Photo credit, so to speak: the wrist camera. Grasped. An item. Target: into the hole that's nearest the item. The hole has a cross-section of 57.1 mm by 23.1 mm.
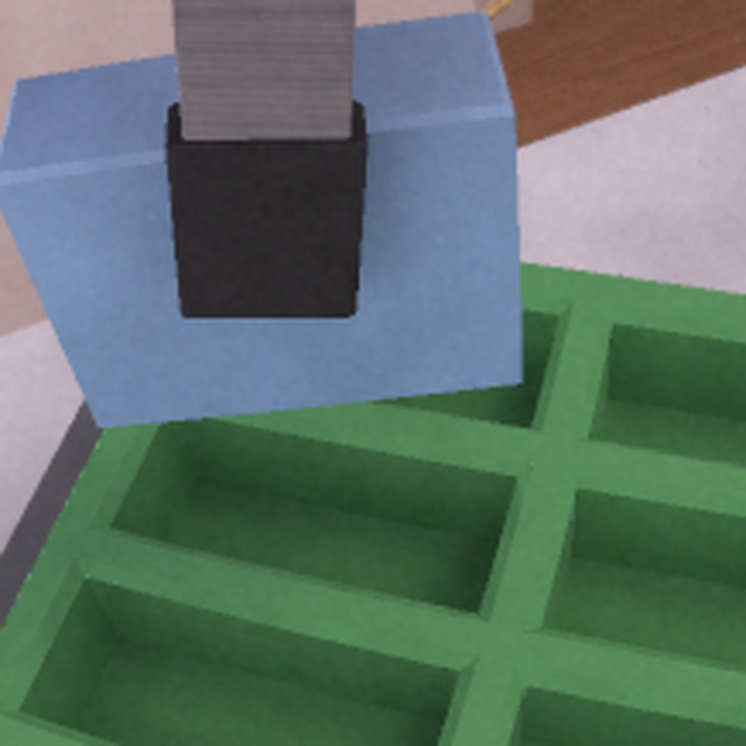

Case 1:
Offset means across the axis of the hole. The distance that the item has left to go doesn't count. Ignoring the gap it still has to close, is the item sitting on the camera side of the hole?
Yes

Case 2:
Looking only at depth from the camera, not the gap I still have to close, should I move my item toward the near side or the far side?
Toward the far side.

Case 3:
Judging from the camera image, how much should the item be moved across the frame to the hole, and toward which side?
3.9 mm toward the left

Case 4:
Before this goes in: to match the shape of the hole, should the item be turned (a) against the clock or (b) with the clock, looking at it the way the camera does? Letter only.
b

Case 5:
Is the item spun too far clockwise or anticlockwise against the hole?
anticlockwise

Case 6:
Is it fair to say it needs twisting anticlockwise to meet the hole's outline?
No
